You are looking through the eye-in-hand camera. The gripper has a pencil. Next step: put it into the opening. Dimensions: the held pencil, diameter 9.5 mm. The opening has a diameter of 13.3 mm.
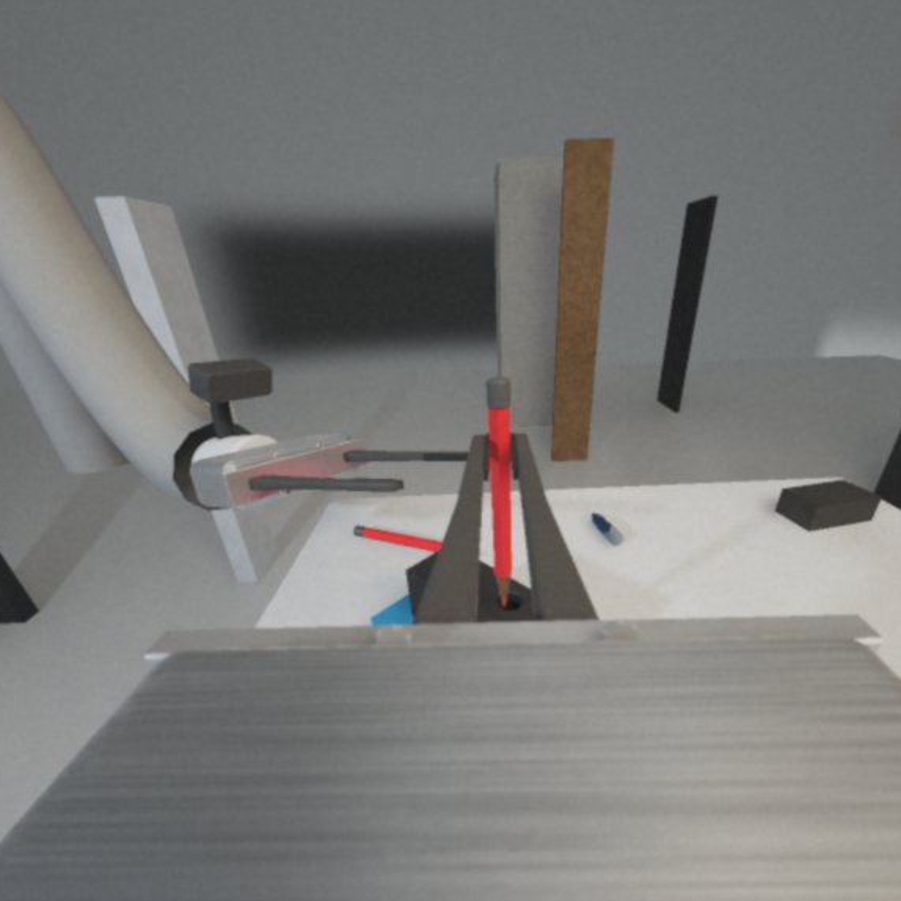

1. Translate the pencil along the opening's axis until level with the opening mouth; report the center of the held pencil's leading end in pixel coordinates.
[504, 611]

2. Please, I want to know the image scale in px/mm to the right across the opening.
1.9

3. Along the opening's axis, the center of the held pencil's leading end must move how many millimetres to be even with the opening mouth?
4.5 mm

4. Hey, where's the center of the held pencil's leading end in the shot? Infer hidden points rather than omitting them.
[504, 605]

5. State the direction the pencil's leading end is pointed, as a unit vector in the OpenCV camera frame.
[0.03, 0.90, 0.44]

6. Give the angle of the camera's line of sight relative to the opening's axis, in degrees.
48°

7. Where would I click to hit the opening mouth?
[509, 600]

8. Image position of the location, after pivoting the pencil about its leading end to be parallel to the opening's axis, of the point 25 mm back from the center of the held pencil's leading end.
[503, 564]

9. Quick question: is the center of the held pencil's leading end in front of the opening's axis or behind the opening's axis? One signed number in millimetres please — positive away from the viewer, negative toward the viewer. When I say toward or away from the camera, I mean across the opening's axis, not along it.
-8.4

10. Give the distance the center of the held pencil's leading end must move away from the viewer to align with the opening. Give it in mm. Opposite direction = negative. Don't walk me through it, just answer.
8.4

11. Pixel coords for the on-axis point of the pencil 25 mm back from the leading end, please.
[503, 564]
